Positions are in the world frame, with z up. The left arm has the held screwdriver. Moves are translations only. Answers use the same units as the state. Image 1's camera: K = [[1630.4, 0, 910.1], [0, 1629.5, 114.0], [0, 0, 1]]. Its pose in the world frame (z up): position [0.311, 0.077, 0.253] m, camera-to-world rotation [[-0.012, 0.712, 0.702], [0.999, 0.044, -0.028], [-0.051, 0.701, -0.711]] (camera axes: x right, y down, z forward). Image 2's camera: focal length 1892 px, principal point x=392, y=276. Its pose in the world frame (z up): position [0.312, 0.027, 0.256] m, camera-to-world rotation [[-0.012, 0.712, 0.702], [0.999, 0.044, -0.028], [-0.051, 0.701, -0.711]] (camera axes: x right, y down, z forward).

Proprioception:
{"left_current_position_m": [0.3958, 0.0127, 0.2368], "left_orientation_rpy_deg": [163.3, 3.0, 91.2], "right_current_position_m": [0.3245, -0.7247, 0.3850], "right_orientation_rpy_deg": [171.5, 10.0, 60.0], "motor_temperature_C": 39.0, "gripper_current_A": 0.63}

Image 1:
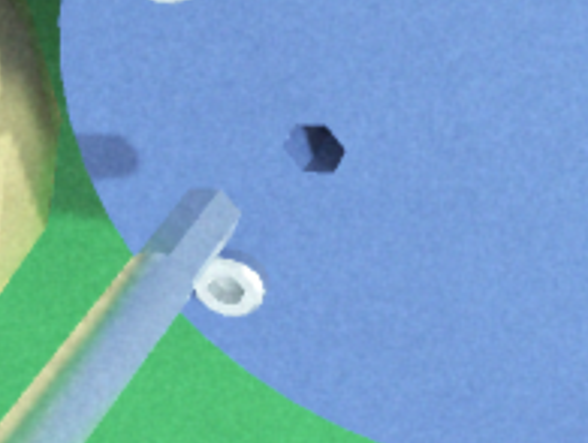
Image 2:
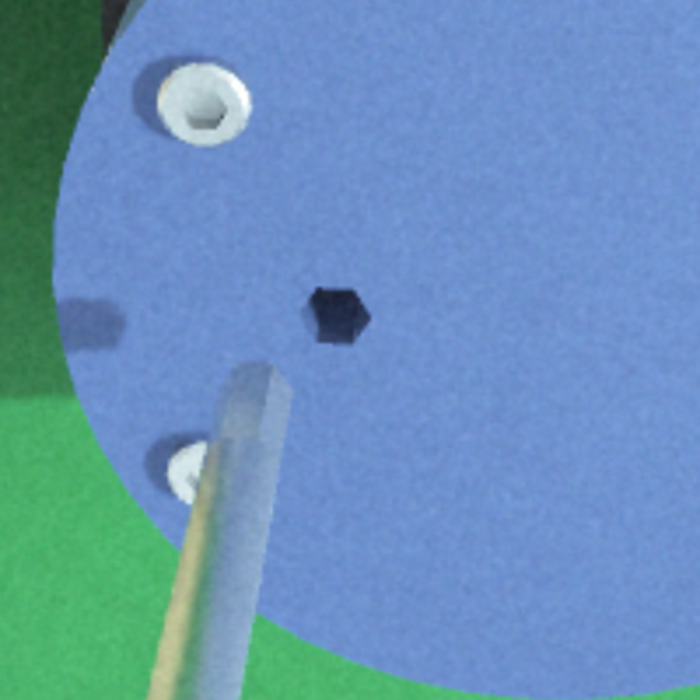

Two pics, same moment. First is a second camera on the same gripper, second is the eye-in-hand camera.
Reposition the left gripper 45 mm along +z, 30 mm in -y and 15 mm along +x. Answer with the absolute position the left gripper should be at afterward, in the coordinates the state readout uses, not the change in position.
[0.4108, -0.0173, 0.2818]

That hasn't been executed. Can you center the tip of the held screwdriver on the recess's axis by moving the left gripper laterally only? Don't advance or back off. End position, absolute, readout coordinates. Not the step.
[0.3957, 0.0177, 0.2368]
